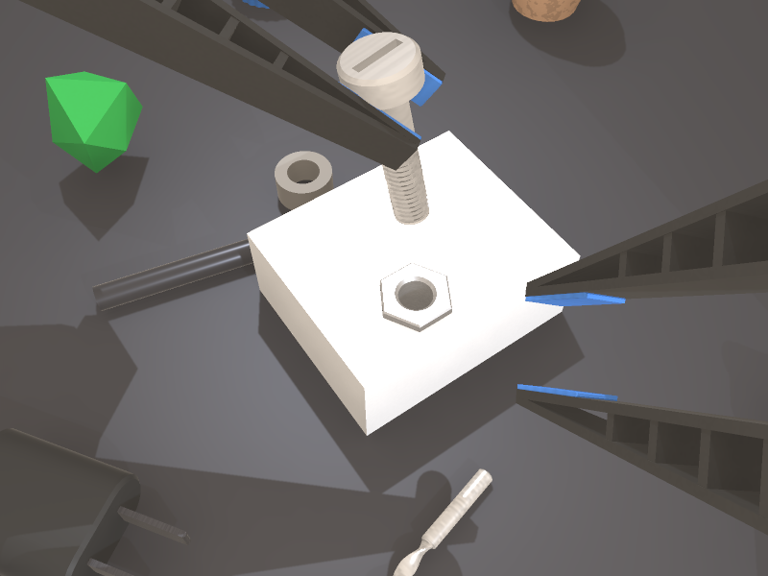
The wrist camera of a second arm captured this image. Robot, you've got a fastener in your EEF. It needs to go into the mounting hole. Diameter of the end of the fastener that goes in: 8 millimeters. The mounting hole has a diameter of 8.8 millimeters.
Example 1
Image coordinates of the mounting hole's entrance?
(415, 293)

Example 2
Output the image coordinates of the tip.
(412, 212)

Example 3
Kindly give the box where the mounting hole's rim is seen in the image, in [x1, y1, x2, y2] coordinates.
[398, 279, 433, 308]

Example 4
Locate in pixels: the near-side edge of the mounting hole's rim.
(415, 308)

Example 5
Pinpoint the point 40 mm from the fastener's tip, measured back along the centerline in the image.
(377, 56)

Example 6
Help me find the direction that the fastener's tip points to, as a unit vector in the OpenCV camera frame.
[0.18, 0.61, 0.77]

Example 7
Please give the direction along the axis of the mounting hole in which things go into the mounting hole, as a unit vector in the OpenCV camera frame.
[0.00, 0.57, 0.82]

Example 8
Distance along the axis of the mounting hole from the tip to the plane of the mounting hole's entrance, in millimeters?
31.9 mm

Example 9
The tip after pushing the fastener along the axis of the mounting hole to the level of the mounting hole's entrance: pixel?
(408, 295)

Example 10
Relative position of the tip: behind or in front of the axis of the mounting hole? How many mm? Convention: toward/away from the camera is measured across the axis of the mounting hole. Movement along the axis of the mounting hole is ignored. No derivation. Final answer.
In front, 0.9 mm

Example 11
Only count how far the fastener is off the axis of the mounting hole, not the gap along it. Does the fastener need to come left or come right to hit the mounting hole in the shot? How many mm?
Right, 1.7 mm

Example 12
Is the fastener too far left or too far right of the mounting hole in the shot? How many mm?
Left, 1.7 mm

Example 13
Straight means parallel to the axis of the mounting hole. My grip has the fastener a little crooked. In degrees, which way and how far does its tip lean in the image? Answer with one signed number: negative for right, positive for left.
-10°

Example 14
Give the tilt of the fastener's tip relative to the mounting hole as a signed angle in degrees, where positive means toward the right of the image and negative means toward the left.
+10°

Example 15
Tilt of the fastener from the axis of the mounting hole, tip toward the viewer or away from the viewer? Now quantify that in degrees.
Toward, 3°
